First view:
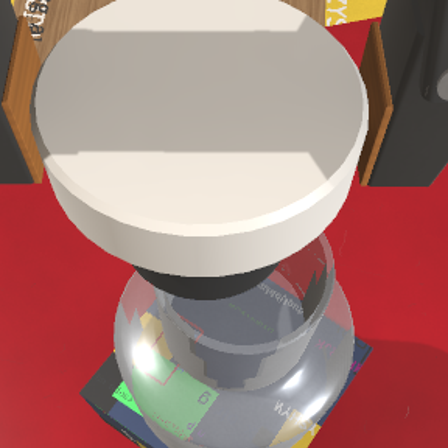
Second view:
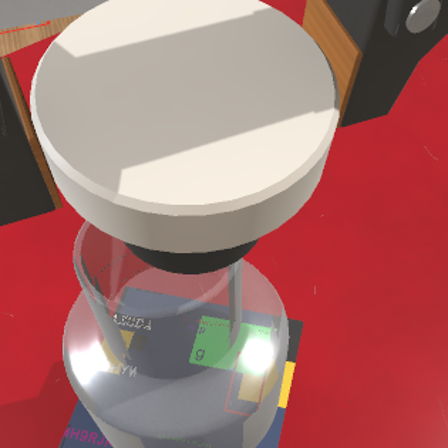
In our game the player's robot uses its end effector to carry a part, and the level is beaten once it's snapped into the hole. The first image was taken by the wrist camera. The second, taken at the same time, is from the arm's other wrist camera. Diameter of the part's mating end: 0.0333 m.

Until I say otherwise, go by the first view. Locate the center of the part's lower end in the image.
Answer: (205, 227)

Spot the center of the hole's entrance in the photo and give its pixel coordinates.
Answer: (244, 266)

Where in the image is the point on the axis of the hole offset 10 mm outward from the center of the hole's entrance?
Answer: (247, 241)

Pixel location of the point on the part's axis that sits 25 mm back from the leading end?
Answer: (201, 120)

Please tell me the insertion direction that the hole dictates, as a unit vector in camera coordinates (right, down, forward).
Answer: [-0.05, 0.28, 0.96]

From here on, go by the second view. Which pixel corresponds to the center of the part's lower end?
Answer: (190, 208)

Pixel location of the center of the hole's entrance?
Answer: (157, 244)

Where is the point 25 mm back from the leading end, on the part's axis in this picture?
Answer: (187, 109)

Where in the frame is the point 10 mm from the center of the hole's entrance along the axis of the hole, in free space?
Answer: (150, 212)

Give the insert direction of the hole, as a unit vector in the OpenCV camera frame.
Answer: [0.03, 0.49, 0.87]

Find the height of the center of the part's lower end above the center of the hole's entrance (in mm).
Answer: 11 mm

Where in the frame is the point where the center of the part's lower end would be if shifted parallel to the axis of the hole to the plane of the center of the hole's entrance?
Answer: (194, 241)

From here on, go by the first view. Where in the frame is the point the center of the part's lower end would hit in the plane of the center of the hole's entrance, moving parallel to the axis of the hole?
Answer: (205, 254)

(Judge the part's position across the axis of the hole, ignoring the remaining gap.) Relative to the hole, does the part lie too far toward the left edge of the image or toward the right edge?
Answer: It lies too far toward the left edge.

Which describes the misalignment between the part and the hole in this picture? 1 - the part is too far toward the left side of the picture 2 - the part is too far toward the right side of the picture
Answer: 1

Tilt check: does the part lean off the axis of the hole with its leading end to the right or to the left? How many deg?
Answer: Right, 1°

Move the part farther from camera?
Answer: No

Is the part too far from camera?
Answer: Yes

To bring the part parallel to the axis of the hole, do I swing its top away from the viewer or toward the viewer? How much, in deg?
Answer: Toward, 7°

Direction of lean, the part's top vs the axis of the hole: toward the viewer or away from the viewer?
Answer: Away

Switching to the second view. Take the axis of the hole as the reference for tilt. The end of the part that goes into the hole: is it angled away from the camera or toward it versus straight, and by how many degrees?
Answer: Away from the camera, 7°
